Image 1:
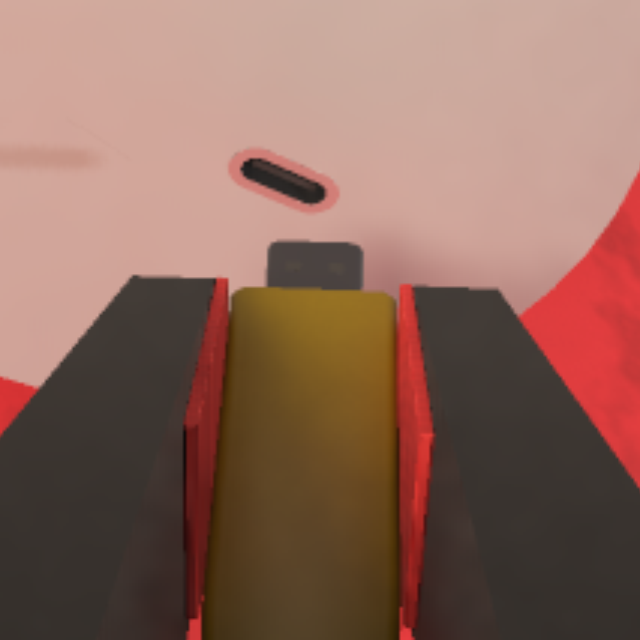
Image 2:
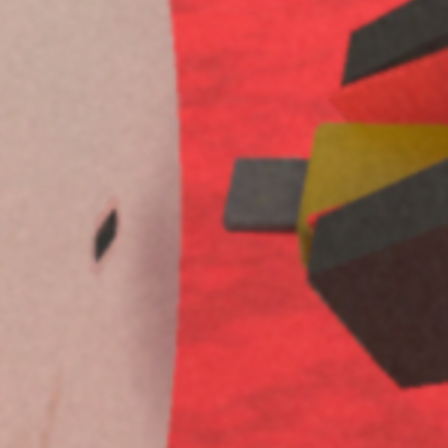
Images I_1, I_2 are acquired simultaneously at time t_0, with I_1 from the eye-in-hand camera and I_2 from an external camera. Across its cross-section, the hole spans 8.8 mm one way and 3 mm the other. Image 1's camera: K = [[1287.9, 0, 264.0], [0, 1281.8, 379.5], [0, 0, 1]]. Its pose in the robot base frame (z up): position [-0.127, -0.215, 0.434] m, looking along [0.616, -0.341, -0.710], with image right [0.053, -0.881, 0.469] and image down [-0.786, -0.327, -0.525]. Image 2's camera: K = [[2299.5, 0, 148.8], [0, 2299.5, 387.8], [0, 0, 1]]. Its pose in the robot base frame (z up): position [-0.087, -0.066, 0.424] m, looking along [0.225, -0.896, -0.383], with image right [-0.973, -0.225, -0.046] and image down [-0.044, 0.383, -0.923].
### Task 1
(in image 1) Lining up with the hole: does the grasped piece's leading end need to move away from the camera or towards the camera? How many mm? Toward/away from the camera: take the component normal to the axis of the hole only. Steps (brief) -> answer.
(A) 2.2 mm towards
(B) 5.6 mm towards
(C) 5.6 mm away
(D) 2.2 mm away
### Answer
Image 1: tip at (315, 249), hole at (284, 181)
Image 2: tip at (230, 194), hole at (105, 235)
Let g be the gap along the axis, d the offset away from image 1's camera, and s the offset to the right in image 1
s ≈ 3.2 mm
In image 1 it looks 5.8 mm out along the axis: 0.68 g + 0.73 d - 0.01 s = 5.8
In image 2 it looks 10.8 mm out along the axis: 0.97 g + 0.18 d + 0.17 s = 10.8
Solving: g = 11.0 mm, d = -2.2 mm
Answer: D

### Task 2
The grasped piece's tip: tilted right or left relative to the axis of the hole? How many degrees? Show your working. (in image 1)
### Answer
Tip at (315, 249)
30 mm back along its center line: (303, 545)
If it were straight, that would be at (303, 545)
The difference has a component of 0.0 px left
At about 13.7 px/mm, that's 0.0 / 13.7 = 0.0 mm
Its tail end leans asin(0.0 / 30) = 0° that way
Answer: 0°

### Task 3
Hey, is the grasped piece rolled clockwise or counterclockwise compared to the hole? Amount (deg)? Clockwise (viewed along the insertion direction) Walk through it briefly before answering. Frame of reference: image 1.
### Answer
Across its tip, its midline runs from (268, 248) to (362, 251)
Matched to the hole, that would run from (274, 232) to (355, 266)
So it's rolled about 28° counterclockwise
Answer: Counterclockwise, 28°
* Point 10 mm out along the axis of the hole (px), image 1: (279, 258)
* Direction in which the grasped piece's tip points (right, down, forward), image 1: [0.05, -0.79, 0.62]
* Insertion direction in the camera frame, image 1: [0.05, -0.79, 0.62]
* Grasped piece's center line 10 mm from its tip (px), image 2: (343, 197)
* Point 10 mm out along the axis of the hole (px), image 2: (216, 238)
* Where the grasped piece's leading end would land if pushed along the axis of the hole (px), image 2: (108, 190)
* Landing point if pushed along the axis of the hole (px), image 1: (318, 164)
